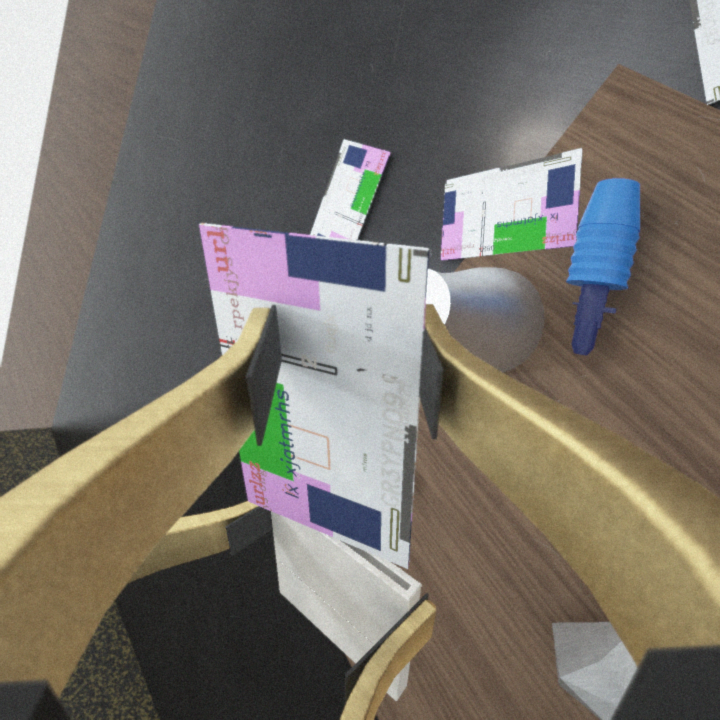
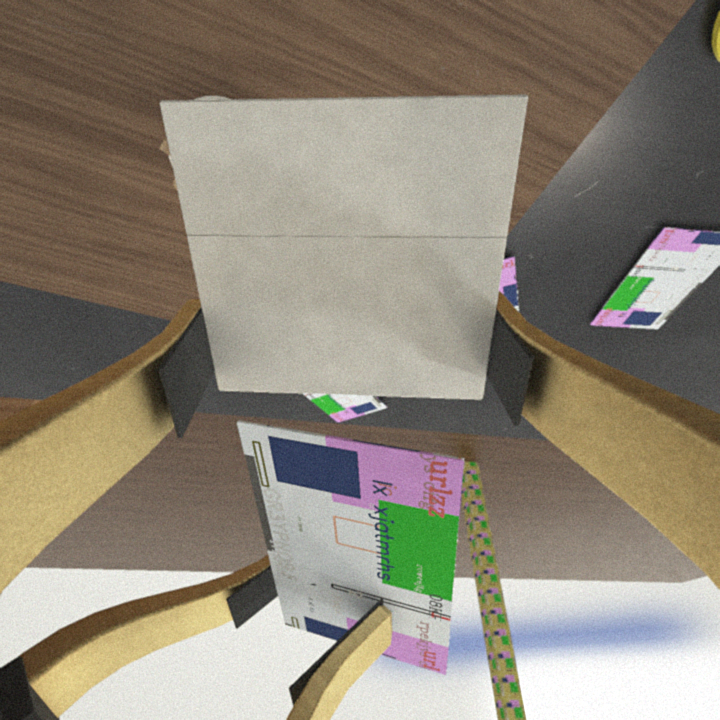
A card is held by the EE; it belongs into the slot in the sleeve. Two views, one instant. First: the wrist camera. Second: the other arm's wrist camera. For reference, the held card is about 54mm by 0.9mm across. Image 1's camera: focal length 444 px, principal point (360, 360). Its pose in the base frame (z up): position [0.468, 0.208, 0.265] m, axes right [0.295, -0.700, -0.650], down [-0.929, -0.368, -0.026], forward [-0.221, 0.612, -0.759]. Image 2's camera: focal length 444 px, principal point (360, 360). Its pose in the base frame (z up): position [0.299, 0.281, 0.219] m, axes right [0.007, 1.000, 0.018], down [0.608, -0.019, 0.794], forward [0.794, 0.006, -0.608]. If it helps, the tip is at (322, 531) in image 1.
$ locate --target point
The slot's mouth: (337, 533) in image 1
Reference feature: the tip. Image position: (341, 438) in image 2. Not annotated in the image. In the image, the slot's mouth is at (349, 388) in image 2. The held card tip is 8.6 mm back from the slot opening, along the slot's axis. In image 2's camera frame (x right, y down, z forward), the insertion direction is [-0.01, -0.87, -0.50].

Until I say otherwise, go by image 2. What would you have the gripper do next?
Tilt the card's back end 2° left, pivoting on its tip. Turn it 13° clockwise, as seen from its back end. Move the card 2.0 mm right and 7.4 mm away from the camera. Then guide it straight in.

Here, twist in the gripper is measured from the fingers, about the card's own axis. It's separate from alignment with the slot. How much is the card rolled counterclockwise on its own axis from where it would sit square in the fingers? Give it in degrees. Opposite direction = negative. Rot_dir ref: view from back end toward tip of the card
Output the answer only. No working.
-29

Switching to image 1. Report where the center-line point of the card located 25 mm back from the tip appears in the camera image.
(317, 466)

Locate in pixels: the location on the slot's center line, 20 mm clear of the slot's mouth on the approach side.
(337, 487)

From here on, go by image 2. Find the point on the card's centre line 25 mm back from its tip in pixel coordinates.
(349, 515)

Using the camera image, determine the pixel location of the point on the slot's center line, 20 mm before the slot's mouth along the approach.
(351, 454)

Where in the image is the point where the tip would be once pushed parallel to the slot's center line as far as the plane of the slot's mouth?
(340, 407)

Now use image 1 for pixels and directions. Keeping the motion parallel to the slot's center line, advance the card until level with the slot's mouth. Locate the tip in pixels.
(322, 550)

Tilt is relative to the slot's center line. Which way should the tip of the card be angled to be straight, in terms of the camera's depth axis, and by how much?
Away from the camera, 2°

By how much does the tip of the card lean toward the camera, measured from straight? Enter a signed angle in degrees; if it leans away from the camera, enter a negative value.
2°

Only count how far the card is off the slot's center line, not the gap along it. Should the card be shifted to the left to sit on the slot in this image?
No
